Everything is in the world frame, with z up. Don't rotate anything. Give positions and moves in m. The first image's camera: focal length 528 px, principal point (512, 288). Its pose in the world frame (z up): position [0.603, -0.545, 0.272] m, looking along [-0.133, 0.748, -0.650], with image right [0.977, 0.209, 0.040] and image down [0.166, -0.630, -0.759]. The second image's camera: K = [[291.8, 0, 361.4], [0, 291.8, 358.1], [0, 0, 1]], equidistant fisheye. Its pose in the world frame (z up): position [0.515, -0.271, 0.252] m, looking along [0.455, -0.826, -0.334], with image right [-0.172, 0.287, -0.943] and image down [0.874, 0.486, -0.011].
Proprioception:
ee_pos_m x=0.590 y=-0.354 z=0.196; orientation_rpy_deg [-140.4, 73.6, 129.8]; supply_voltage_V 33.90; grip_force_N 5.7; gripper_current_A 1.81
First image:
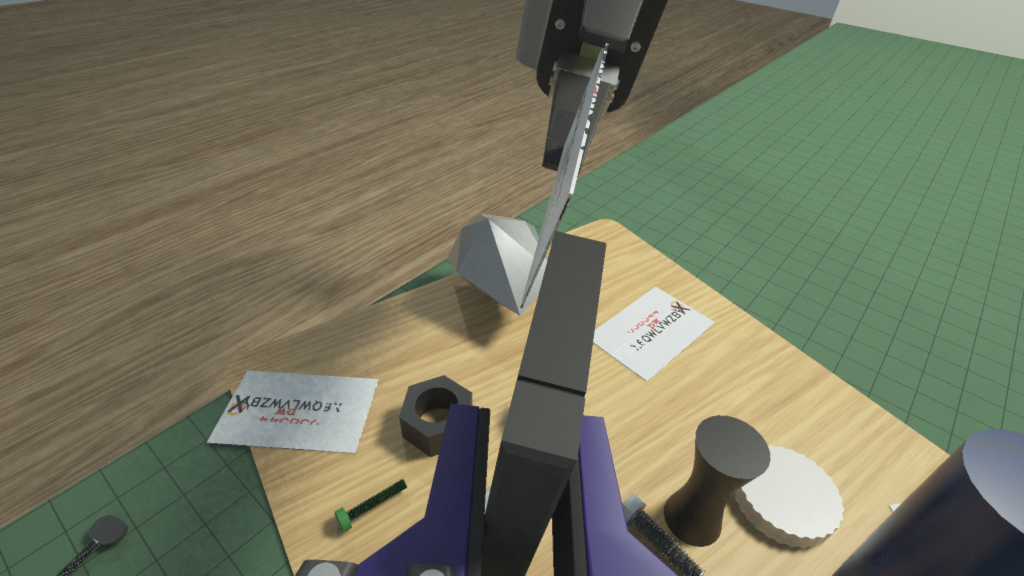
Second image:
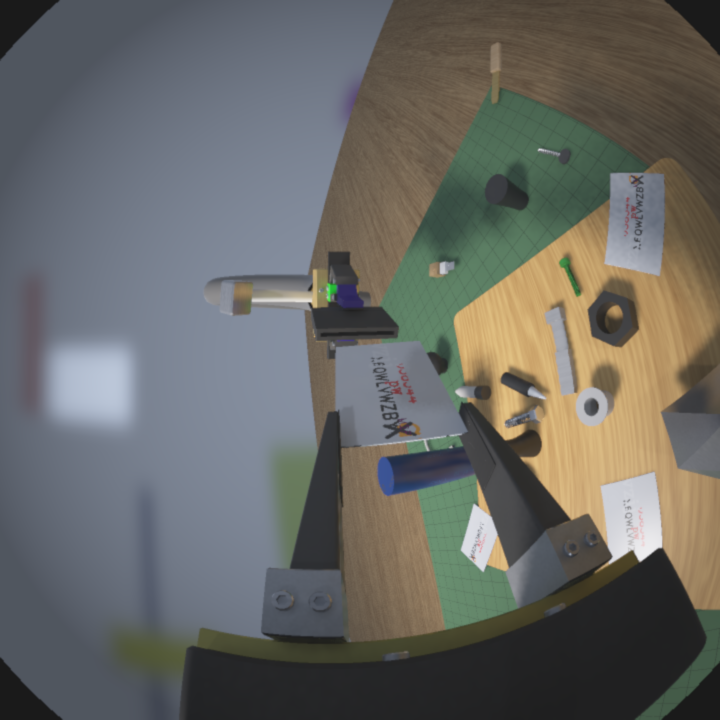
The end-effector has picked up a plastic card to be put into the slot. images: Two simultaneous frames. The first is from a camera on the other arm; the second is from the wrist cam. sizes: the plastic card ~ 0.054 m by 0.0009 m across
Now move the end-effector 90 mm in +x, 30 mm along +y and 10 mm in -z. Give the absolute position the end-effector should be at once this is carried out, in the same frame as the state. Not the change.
x=0.680 y=-0.324 z=0.186
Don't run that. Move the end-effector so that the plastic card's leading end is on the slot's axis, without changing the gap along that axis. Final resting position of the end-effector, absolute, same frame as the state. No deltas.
x=0.598 y=-0.354 z=0.200
